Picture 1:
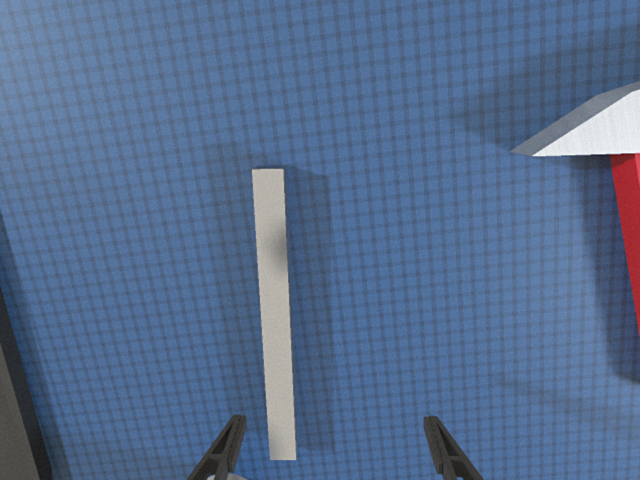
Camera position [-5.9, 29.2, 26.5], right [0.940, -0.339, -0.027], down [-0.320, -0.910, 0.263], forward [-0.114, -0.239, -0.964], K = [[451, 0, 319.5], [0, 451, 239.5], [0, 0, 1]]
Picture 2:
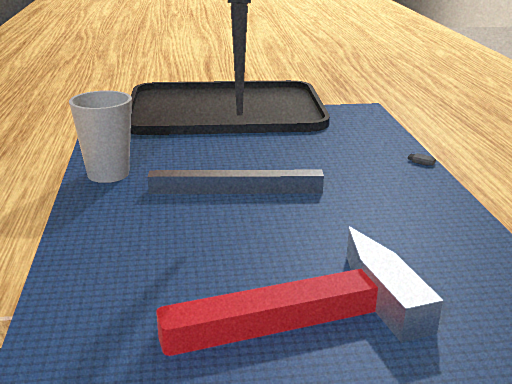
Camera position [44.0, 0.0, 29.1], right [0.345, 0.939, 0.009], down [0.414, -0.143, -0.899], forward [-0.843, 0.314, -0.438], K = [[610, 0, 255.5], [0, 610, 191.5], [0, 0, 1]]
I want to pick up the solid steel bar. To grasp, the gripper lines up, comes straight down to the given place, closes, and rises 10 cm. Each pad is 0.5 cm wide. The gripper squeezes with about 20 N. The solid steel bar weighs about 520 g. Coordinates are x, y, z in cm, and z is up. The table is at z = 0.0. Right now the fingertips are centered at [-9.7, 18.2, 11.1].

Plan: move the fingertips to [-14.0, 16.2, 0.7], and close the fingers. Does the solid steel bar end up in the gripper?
Yes
